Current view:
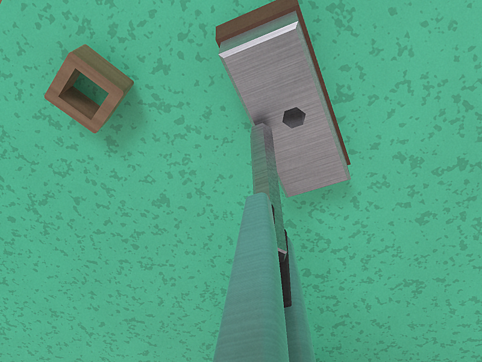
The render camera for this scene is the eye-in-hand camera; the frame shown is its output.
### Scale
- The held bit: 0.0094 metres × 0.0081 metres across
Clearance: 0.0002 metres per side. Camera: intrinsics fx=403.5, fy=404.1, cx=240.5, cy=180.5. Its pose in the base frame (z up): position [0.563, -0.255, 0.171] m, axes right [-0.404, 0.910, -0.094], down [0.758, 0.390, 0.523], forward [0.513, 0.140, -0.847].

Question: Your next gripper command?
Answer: Tilt the held bit's back end 3° left and 5° toward the camera, pivoting on its leading end. Shift the held bit 14 mm right and 4 mm toward the camera. Then guide it straight in.

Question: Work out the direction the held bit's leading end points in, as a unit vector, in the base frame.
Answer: [-0.14, -0.18, -0.97]

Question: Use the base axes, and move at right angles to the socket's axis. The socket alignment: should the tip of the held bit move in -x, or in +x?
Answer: -x

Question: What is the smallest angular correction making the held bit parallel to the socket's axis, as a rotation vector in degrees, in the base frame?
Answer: [5, -3, 0]

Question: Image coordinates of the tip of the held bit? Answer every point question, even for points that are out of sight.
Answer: (260, 131)

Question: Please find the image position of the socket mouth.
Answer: (293, 117)

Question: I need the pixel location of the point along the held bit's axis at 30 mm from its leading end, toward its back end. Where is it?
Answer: (265, 183)

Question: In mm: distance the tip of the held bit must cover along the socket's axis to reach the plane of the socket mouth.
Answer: 3 mm

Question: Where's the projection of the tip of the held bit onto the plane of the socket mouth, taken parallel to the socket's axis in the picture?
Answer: (260, 127)
